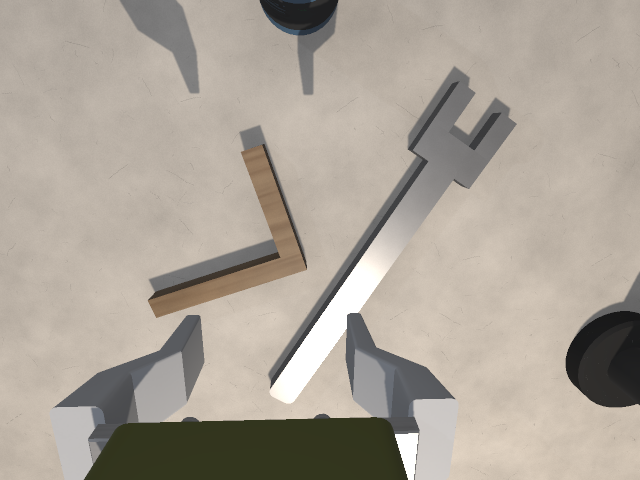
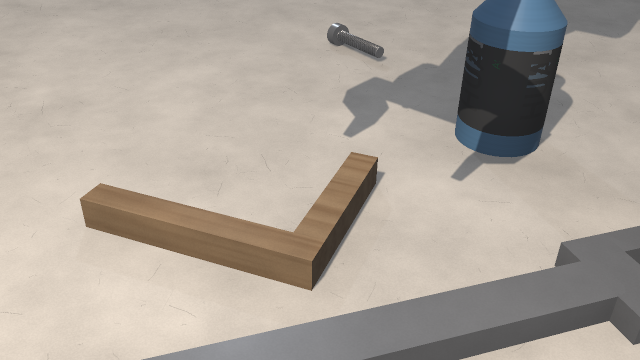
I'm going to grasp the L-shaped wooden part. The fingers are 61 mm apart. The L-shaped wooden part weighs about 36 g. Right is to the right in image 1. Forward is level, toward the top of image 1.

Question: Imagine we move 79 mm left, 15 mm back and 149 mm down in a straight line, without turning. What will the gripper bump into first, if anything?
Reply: The L-shaped wooden part
